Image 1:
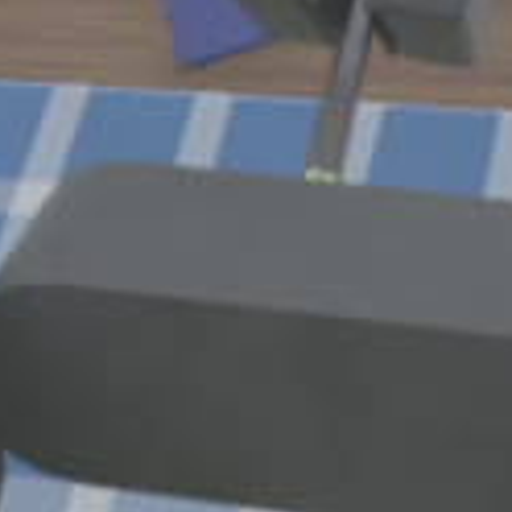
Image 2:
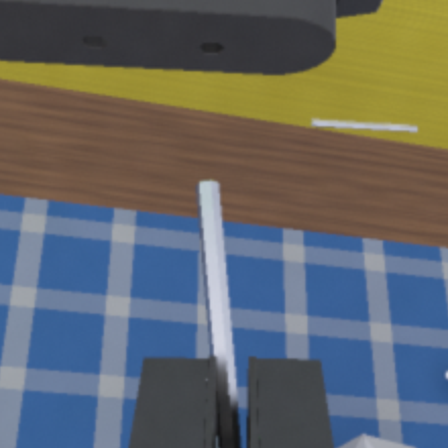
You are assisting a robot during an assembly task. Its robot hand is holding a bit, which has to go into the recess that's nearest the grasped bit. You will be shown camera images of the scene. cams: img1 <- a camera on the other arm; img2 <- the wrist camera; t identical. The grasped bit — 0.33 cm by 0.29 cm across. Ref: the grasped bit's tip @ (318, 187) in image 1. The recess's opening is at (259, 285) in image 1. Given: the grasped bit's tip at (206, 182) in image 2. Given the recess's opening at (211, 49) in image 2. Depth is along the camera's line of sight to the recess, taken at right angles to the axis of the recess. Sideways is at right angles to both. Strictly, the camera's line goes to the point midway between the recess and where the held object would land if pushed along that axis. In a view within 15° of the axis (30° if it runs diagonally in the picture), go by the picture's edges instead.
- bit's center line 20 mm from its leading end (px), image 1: (345, 76)
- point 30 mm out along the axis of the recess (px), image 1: (344, 96)
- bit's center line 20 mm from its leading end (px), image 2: (219, 323)
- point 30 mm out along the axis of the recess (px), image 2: (209, 263)
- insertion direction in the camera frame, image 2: [0.01, -1.00, 0.02]
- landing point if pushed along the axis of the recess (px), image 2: (208, 56)
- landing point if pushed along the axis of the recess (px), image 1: (265, 310)
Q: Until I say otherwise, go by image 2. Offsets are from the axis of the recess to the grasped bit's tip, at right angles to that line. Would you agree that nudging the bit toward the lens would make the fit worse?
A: No
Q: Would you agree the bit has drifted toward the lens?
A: No
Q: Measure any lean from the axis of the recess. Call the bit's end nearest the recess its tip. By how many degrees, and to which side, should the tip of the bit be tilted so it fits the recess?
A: 6° to the right
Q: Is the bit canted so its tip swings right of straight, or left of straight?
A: Left
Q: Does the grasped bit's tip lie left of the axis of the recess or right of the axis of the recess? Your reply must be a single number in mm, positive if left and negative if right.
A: 0.5
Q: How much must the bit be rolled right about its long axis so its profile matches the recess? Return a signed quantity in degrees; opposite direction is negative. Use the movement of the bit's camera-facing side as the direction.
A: 14
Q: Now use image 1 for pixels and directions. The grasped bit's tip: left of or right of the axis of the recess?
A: right
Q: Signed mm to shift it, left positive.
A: 1.2 mm
